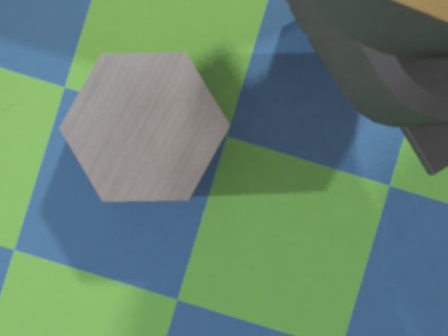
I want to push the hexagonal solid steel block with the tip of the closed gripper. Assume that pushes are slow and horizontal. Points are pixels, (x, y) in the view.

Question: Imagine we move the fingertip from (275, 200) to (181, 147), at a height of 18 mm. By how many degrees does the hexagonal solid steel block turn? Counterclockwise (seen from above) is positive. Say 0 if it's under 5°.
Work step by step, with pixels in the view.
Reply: In the view, it goes mostly left.
The center of mass is at (146, 128).
The push's line passes through the center of mass.
Pushing left, through the center of mass, slides it with almost no turn.
Answer: 0
